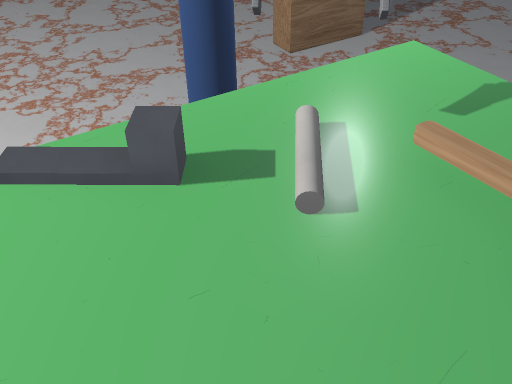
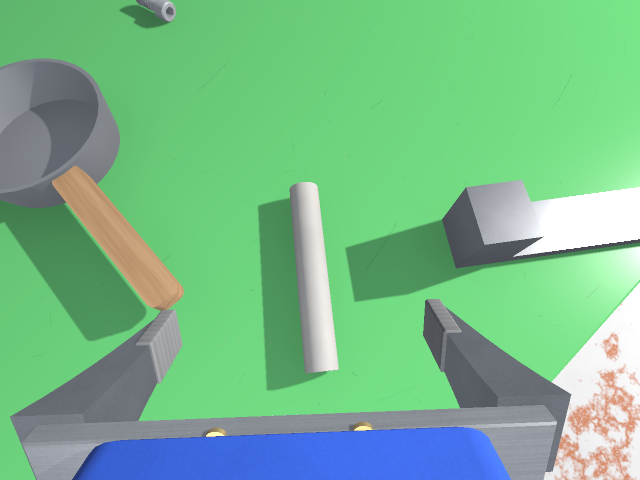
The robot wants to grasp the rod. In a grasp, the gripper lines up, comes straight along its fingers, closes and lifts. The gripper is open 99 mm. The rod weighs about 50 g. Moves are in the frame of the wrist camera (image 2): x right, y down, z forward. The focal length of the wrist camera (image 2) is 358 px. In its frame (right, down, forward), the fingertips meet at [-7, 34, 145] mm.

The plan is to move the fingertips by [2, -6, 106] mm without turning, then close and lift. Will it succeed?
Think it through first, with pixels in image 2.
Open fingertips: [242, 282] and [383, 276]
Their height above the table: 20 mm
Way in: clear.
The fingers overlap it by 10 mm from their tips.
Width at the pads: 20 mm
Once gripped, the pads press on it about 20° from head-on.
Weight: about 50 g
Center of mass: [312, 271]
The pads can hold that.
Answer: Yes

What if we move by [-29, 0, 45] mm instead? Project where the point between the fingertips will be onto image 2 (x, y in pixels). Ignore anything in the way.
[252, 302]
